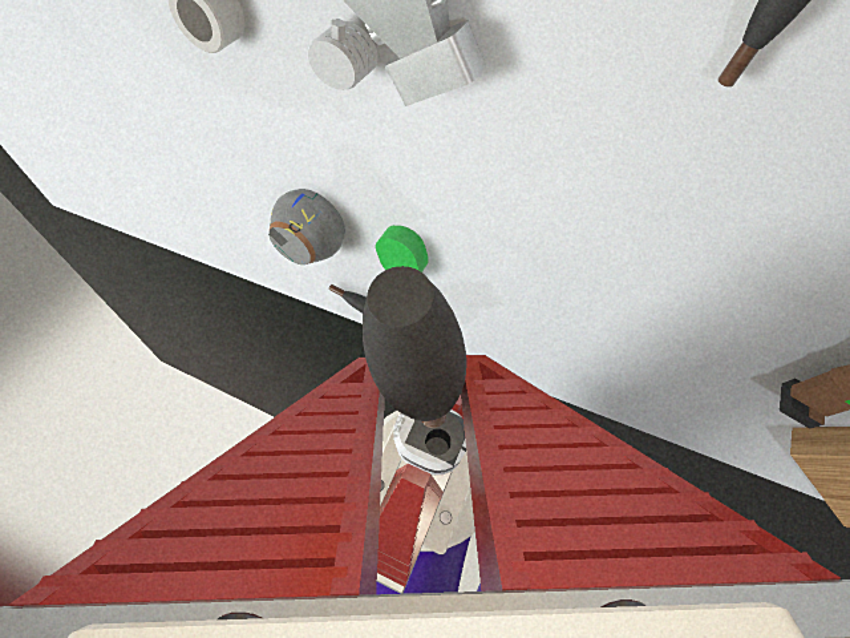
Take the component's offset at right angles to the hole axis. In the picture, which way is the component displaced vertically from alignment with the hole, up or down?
Up
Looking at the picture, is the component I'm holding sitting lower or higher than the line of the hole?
higher
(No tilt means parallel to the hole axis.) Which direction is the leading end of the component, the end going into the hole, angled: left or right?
right
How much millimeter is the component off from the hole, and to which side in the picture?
1.8 mm to the left
